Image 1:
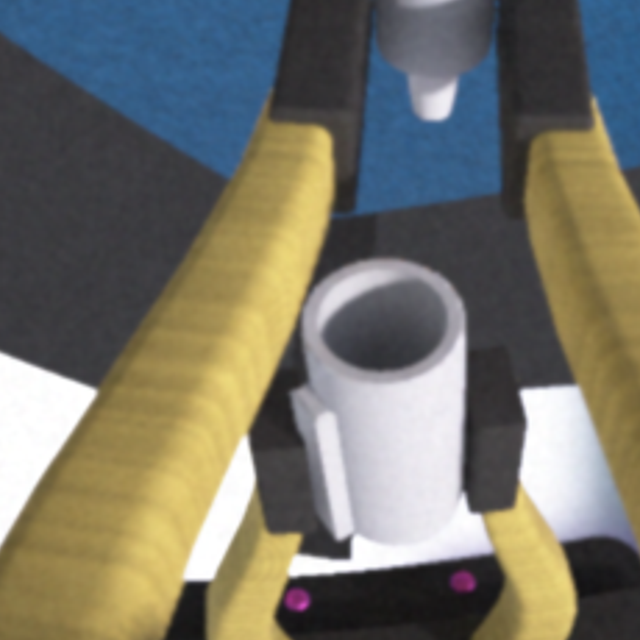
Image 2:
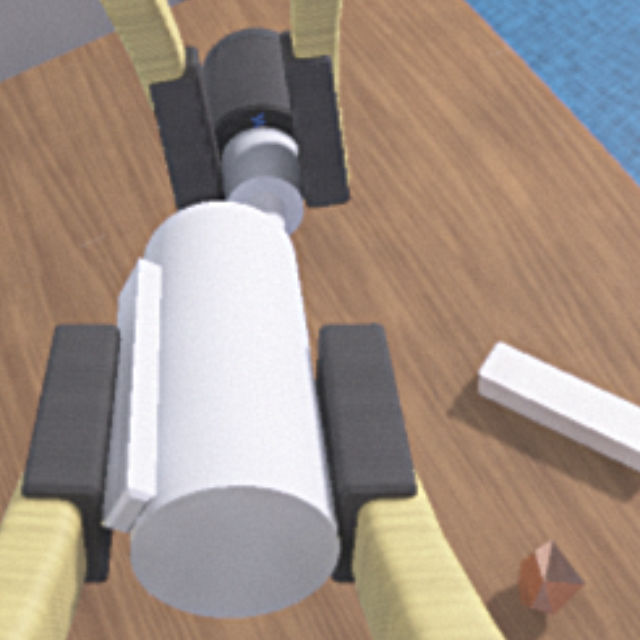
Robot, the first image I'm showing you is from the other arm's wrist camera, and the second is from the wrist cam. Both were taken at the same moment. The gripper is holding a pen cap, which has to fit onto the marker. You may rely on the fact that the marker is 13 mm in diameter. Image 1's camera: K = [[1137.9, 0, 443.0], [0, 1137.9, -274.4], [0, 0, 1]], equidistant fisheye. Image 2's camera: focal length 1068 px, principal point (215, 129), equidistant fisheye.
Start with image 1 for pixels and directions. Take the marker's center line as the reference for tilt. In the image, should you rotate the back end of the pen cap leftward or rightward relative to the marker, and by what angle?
Leftward, 2°

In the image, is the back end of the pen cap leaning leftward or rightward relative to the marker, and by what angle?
Rightward, 2°

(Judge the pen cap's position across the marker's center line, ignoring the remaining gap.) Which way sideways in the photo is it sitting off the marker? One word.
left

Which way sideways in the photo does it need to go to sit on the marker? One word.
right

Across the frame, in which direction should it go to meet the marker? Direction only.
right

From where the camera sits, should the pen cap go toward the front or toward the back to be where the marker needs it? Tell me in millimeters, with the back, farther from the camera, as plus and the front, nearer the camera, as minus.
+12.5 mm
